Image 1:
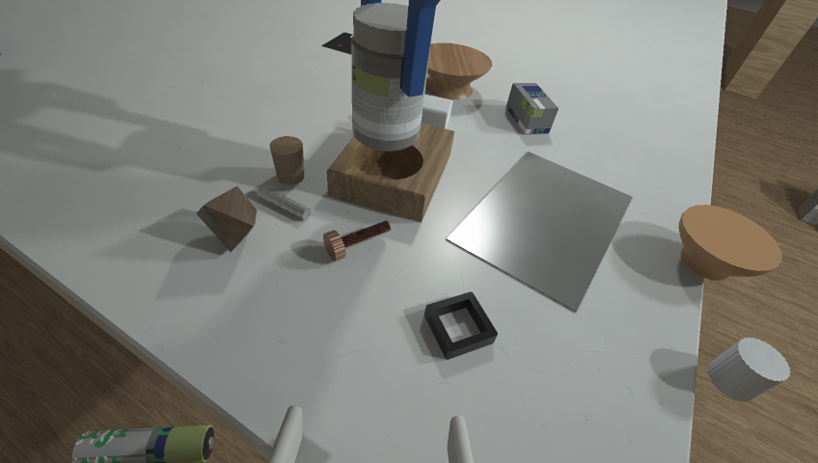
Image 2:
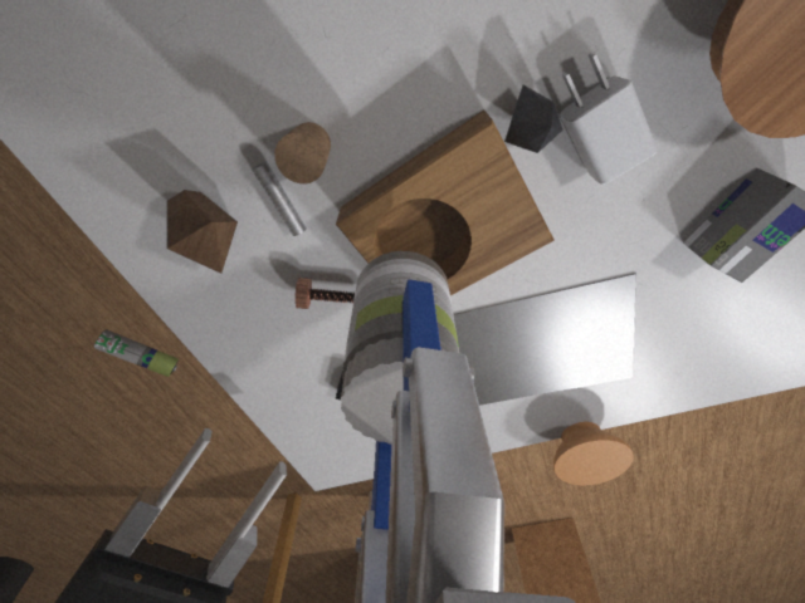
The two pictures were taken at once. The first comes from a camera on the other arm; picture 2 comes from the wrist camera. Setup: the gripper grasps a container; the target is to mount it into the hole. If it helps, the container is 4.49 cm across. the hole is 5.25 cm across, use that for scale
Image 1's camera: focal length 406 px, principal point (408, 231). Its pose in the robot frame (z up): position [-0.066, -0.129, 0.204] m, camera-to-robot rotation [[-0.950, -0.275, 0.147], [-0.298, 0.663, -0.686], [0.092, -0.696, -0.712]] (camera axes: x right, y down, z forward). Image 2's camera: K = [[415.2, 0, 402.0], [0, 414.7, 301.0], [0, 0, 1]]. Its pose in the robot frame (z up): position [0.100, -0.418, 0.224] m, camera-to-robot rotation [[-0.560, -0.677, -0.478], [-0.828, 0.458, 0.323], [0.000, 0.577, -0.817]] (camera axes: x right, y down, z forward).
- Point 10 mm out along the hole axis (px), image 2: (423, 254)
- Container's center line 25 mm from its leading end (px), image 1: (387, 99)
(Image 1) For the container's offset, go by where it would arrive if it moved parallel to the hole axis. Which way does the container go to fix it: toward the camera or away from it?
Away from the camera, 13.8 mm.
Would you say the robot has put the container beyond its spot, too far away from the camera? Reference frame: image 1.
No
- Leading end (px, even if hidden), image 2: (402, 289)
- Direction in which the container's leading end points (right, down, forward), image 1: [-0.09, 0.70, 0.71]
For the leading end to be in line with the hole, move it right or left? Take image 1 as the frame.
Right
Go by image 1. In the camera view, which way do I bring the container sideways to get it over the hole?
To the right
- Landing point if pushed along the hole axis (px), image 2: (402, 259)
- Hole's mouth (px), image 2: (422, 245)
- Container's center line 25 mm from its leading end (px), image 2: (402, 320)
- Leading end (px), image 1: (385, 133)
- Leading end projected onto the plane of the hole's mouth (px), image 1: (383, 168)
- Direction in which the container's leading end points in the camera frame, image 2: [0.00, -0.58, 0.82]
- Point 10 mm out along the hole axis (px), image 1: (389, 146)
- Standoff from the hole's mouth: 29.3 mm
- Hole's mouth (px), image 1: (388, 157)
